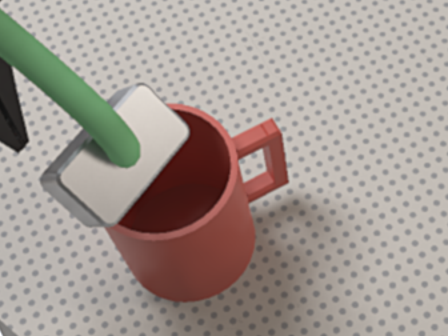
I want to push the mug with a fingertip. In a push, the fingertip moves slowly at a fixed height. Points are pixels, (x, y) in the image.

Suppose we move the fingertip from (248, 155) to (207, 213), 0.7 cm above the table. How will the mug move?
It slides along with almost no turn.
